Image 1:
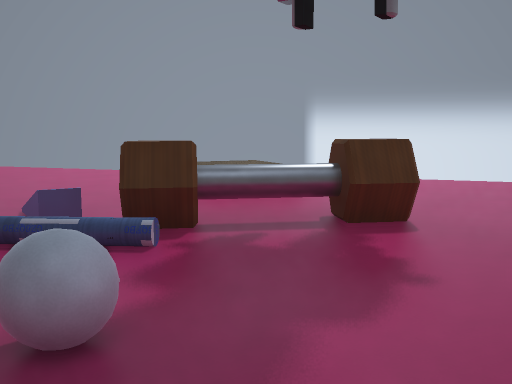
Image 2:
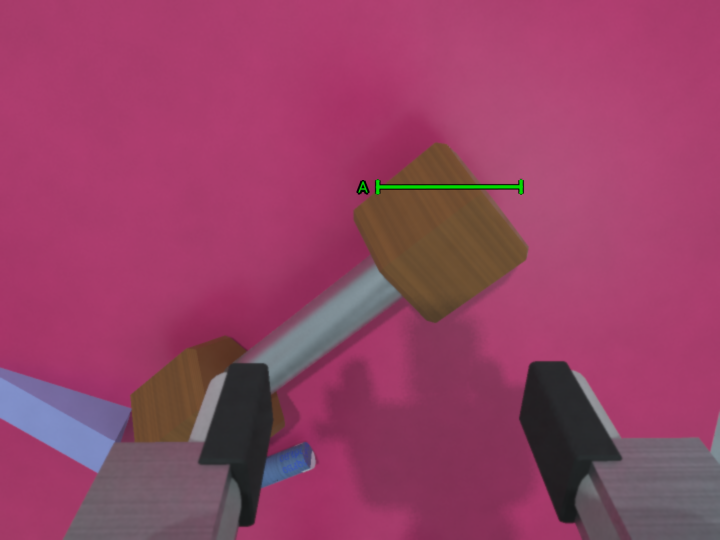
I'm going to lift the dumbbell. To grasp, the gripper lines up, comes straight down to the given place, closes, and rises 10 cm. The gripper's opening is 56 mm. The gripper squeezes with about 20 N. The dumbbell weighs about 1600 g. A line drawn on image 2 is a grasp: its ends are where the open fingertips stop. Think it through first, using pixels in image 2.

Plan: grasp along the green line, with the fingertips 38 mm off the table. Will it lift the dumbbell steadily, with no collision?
Open fingertips: (377, 187) and (521, 186)
Way in: clear.
The fingers overlap it by 19 mm from their tips.
They meet a corner or a slope.
That's too steep for friction to hold.
Answer: No.
